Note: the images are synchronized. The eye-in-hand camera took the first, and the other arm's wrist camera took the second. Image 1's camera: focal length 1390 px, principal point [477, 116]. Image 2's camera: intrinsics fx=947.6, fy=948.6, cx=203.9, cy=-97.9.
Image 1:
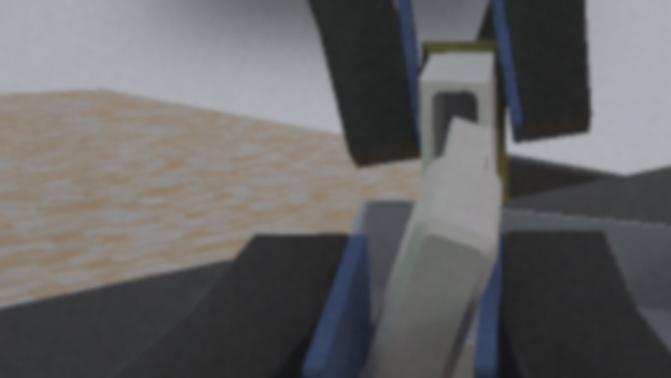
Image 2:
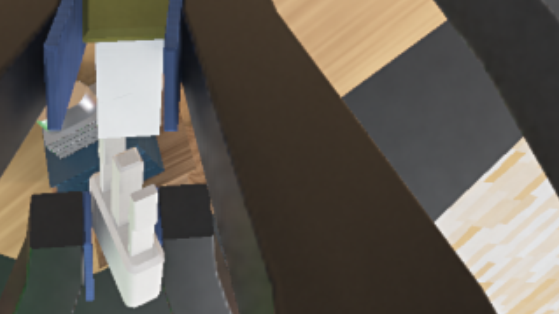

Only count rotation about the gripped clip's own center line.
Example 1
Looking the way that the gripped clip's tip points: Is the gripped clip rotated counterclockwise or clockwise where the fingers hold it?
clockwise
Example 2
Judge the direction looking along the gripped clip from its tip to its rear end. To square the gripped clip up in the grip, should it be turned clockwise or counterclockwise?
clockwise
